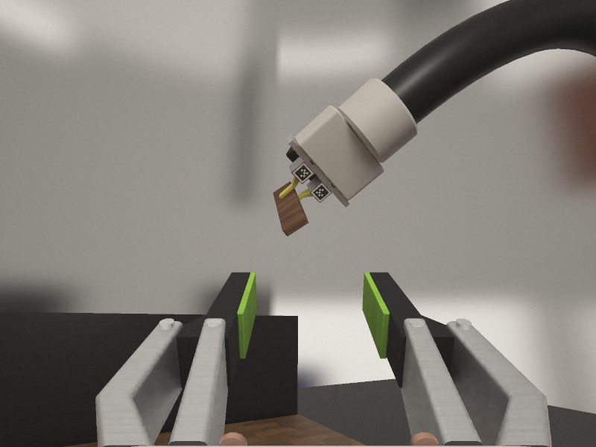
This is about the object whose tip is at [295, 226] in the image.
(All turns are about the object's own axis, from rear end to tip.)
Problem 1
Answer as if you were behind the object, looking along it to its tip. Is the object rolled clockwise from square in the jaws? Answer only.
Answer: No
